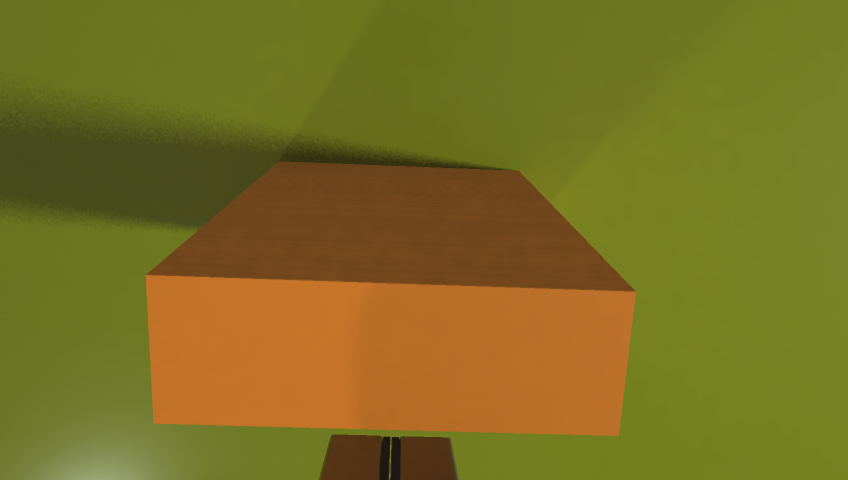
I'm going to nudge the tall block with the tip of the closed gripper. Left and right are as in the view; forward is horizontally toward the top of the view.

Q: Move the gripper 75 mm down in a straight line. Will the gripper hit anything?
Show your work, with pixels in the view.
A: Path of the gripper's tip: [389, 478] to [395, 324]
Height above the table: 69 mm to -6 mm
After 69 mm, a finger hits the table at [399, 303].
Answer: Yes.
